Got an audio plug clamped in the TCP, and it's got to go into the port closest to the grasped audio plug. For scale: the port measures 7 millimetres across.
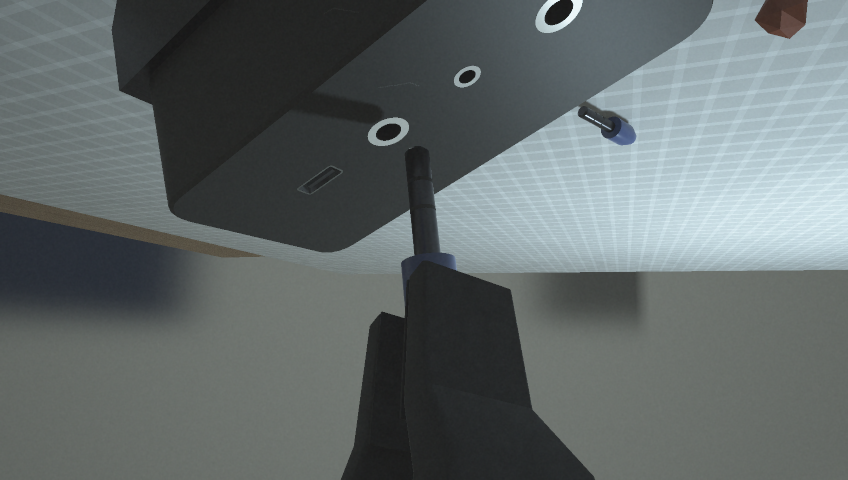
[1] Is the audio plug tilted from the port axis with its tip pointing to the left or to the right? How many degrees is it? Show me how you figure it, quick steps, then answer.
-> Tip at (416, 150)
20 mm back along its center line: (424, 222)
If it were straight, that would be at (442, 216)
The difference has a component of 19.6 px to the left
At about 4.11 px/mm, that's 19.6 / 4.11 = 4.8 mm
Its back end leans asin(4.8 / 20) = 14° that way, so its tip points to the right
Answer: right, 14°
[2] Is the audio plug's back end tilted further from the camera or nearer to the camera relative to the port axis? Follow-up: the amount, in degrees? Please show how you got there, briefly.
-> If it were straight, the audio plug would be seen about 58° from end-on
It's seen about 60° from end-on
Its back end leans 60 - 58 = 2° further from the camera, so its tip points nearer to the camera
Answer: further, 2°
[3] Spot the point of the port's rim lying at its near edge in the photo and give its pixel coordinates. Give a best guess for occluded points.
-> (385, 124)
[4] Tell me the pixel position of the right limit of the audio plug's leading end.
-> (425, 149)
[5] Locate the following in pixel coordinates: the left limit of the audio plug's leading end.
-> (408, 151)
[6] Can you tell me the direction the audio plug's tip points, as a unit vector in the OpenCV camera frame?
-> [-0.11, -0.94, 0.33]
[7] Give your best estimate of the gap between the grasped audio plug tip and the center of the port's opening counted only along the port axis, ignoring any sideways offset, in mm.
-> 8.1 mm
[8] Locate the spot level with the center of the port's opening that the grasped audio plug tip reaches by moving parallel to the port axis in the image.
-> (406, 125)
